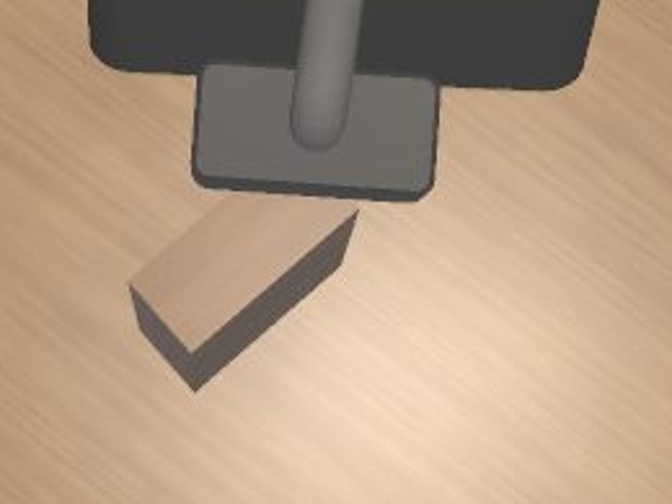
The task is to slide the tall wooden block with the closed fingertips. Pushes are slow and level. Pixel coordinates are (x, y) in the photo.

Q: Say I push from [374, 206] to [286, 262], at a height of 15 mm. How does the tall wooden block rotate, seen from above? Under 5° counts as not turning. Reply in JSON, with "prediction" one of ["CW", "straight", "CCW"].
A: {"prediction": "straight"}

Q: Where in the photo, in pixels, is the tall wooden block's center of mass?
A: [242, 272]

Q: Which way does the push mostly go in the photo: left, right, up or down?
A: left
